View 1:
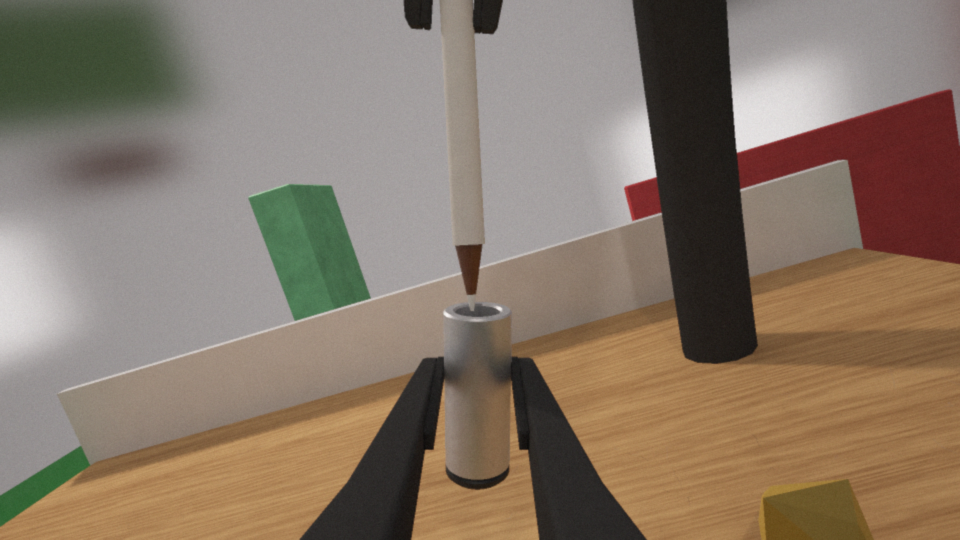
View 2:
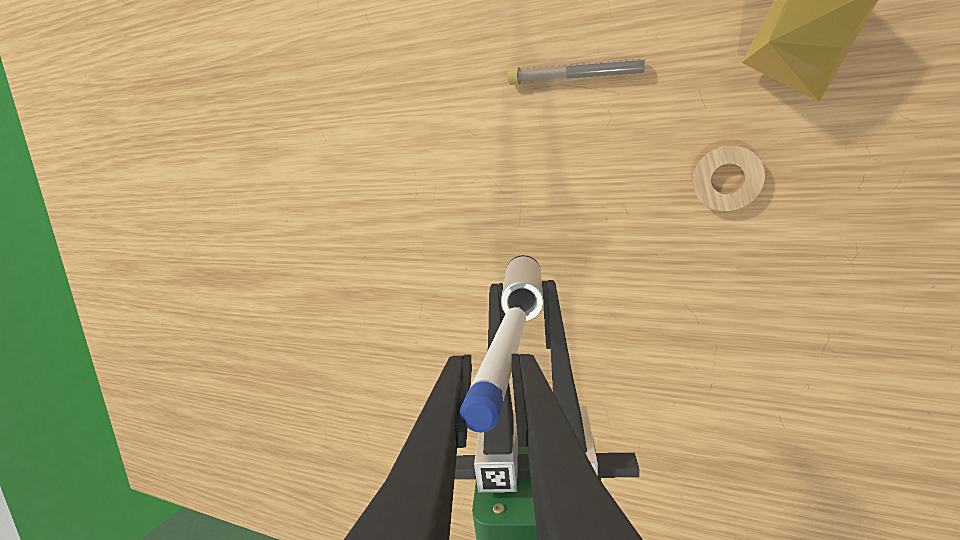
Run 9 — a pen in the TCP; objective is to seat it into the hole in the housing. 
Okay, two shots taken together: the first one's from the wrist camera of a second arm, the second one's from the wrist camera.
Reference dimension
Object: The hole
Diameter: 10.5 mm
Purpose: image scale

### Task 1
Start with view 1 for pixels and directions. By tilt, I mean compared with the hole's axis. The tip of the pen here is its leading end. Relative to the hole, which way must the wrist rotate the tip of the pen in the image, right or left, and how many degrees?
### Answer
Left, 3 degrees

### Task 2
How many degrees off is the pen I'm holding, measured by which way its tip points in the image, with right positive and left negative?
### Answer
3°

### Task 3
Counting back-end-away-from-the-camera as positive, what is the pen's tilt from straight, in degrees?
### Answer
8 degrees

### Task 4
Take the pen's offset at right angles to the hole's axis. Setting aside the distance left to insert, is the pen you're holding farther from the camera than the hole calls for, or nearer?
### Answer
Nearer

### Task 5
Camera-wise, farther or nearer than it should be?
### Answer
Nearer

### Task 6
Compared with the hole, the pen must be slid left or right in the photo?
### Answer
Right
